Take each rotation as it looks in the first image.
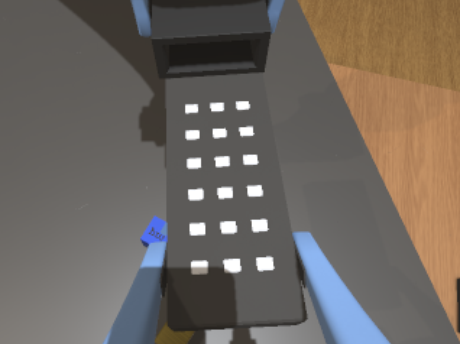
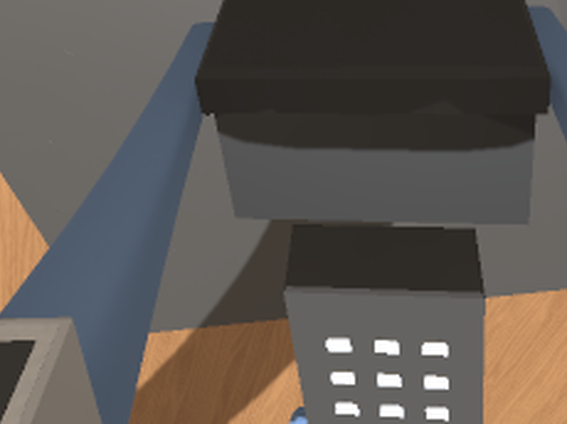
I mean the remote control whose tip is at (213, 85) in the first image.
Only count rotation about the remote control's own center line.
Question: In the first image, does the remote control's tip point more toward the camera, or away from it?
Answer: away
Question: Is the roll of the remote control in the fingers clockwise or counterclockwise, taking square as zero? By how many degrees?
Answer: 3° clockwise
